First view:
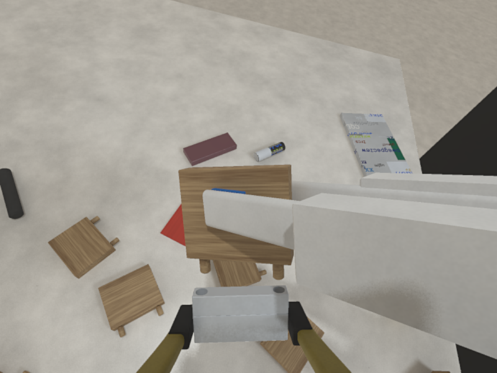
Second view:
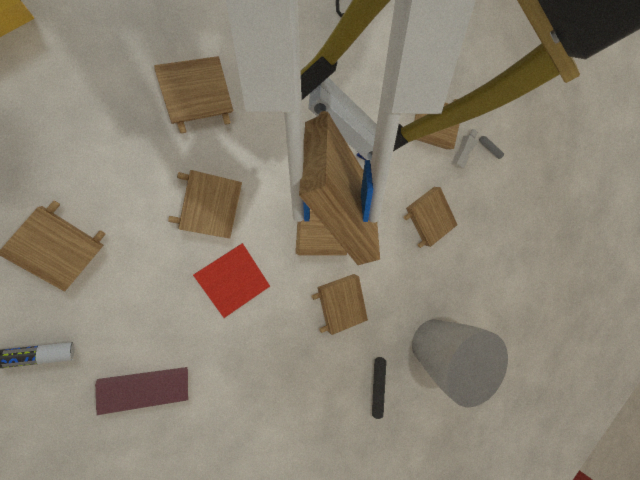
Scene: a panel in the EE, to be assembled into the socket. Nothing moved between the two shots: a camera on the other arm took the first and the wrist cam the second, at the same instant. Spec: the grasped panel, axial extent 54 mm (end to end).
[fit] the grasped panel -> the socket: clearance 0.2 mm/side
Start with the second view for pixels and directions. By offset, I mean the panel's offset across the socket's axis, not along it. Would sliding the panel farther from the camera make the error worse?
Yes
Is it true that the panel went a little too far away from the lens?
Yes
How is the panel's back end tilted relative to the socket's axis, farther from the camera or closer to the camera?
farther
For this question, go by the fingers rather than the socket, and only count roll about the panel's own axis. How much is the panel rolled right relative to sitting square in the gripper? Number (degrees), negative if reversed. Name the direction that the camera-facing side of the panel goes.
-29
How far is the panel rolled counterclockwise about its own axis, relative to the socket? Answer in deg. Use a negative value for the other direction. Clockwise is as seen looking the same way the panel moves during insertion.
-18
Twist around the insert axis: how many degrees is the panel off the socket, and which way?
18°, clockwise
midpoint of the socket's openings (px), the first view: (240, 290)
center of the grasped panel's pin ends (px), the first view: (240, 274)
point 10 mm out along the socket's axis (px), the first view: (240, 272)
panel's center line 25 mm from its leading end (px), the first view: (237, 226)
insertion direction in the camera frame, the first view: [0.01, 0.98, 0.20]
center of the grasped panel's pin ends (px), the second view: (342, 145)
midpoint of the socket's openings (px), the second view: (347, 133)
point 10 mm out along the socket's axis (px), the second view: (347, 145)
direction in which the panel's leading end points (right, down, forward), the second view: [0.03, -0.80, 0.60]
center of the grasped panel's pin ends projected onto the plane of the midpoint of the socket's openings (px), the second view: (342, 136)
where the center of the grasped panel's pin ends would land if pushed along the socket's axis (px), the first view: (240, 287)
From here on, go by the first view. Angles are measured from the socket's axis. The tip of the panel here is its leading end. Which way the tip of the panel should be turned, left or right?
It should be turned to the left.
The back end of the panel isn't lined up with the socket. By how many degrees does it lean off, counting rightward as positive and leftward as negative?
-3°
